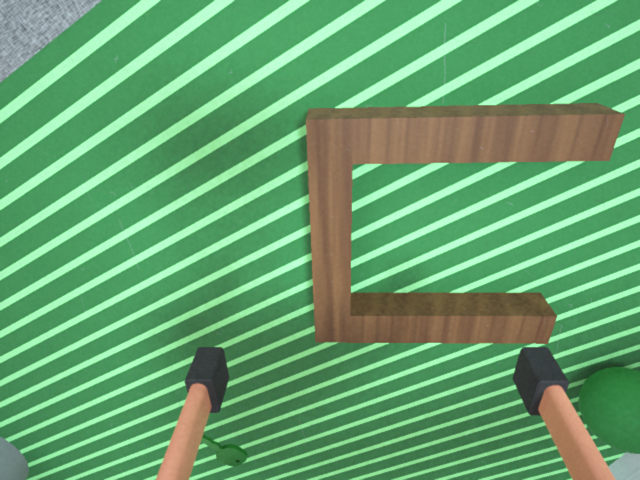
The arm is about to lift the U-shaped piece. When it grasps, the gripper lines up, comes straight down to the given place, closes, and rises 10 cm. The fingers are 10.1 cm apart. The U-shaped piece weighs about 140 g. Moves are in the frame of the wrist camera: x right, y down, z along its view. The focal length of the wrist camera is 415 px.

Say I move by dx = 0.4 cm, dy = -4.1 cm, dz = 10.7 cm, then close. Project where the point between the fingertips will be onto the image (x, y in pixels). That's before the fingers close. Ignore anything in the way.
[354, 243]

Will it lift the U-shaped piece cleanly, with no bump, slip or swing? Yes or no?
Yes
